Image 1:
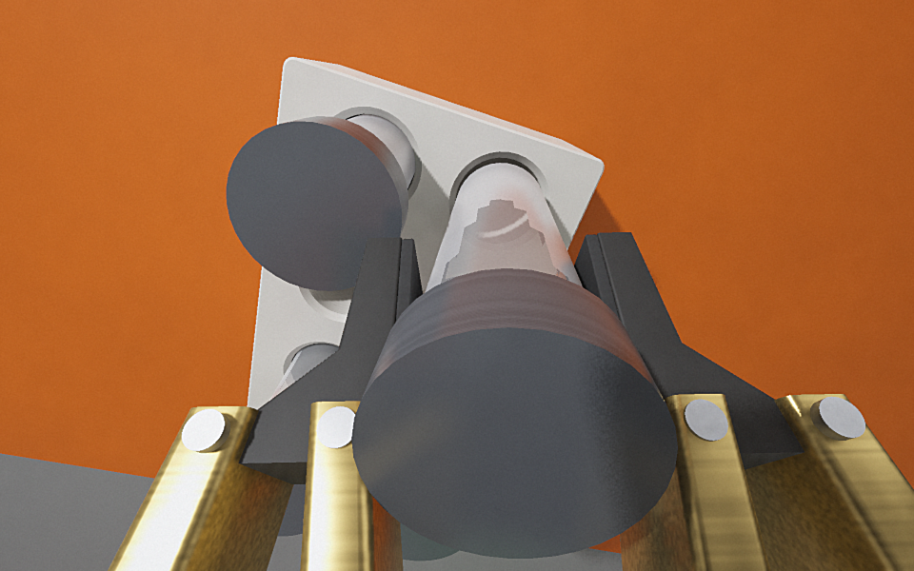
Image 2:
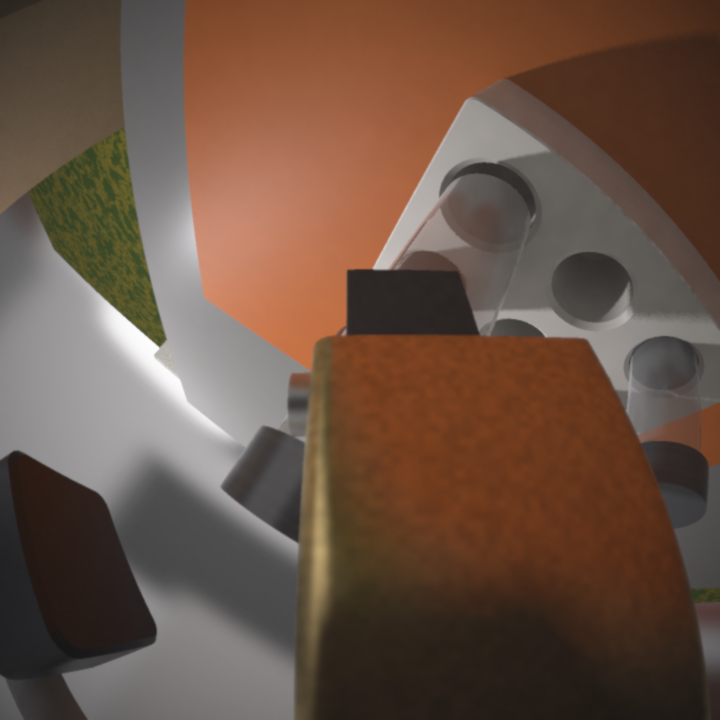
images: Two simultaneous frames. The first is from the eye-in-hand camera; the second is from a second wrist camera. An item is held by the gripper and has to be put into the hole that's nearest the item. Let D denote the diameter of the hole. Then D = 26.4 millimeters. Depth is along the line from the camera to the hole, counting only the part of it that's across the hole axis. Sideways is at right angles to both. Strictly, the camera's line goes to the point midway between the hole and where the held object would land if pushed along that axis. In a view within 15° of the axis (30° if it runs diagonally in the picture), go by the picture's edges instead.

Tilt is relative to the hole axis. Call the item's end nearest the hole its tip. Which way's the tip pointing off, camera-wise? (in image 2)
Toward the camera.
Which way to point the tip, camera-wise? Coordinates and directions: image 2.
Away from the camera.
